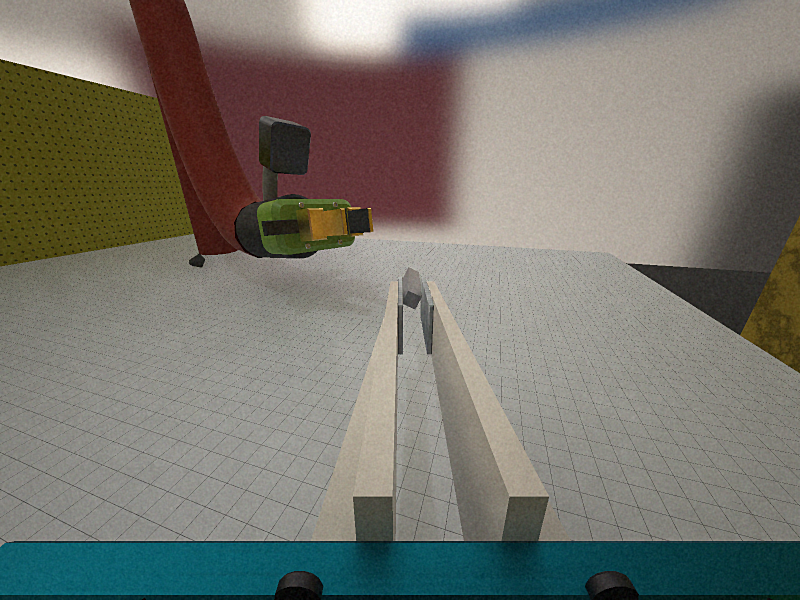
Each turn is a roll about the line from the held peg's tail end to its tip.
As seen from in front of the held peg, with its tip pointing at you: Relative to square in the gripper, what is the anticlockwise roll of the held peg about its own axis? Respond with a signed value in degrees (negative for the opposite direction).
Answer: 25
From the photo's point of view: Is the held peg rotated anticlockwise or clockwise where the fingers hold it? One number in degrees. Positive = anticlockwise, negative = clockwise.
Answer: -25
